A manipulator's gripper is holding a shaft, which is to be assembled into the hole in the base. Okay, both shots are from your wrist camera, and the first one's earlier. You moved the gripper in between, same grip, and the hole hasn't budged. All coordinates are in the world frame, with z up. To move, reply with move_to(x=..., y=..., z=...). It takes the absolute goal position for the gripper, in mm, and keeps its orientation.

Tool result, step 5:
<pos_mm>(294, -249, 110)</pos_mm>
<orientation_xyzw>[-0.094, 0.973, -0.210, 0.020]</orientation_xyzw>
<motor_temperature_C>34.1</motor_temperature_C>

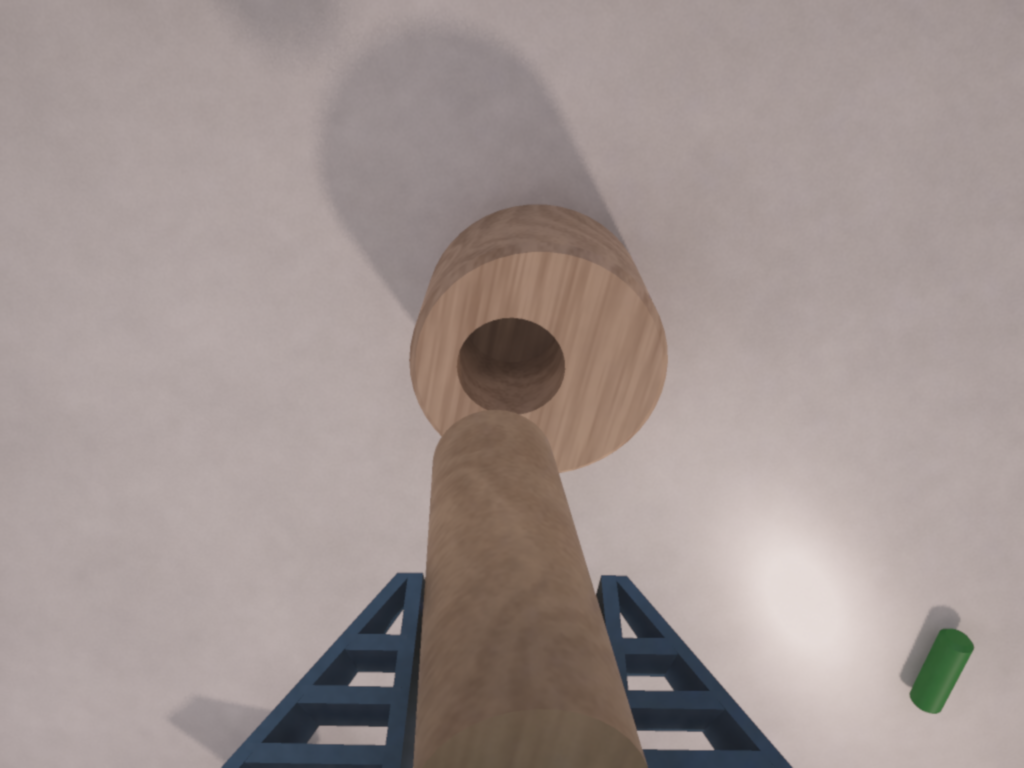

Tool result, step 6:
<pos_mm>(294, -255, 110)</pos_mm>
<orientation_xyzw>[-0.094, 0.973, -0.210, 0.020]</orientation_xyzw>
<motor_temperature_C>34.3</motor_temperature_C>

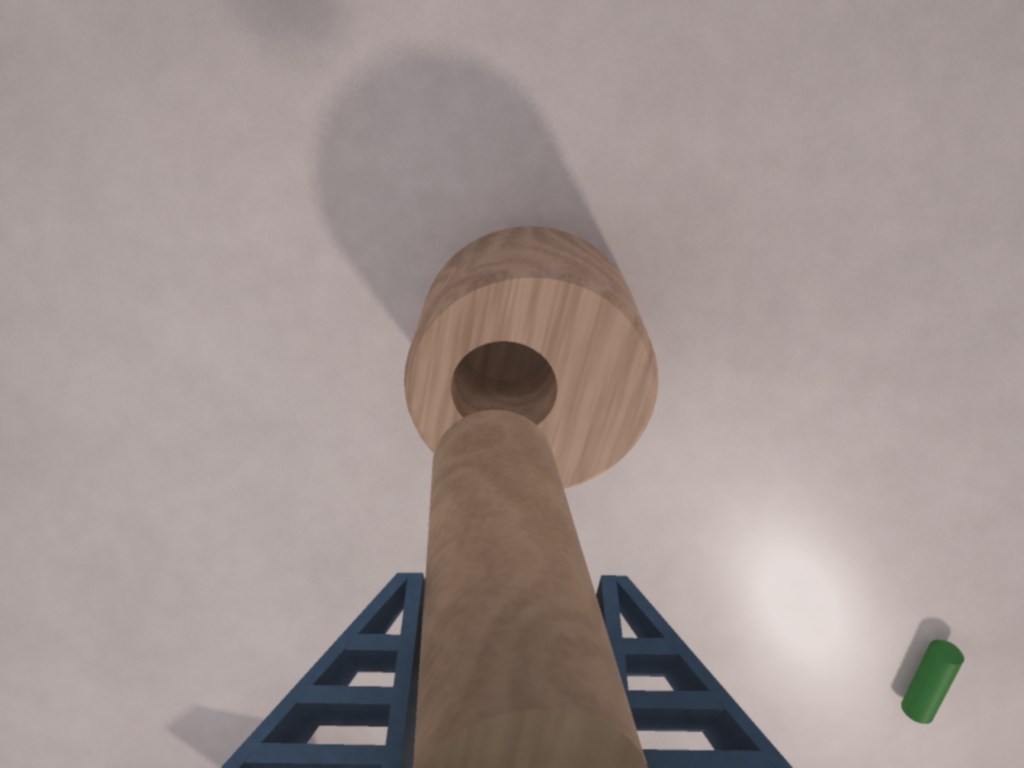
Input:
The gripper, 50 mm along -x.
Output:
move_to(x=244, y=-255, z=110)
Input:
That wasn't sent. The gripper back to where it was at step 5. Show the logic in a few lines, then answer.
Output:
Now at (294, -255, 110)
Move by (0, 6, 0)
x: 294 + 0 = 294
y: -255 + 6 = -249
z: 110 + 0 = 110
Answer: move_to(x=294, y=-249, z=110)
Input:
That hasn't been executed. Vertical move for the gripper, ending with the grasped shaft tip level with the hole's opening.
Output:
move_to(x=294, y=-255, z=78)
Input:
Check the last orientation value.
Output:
[-0.094, 0.973, -0.210, 0.020]
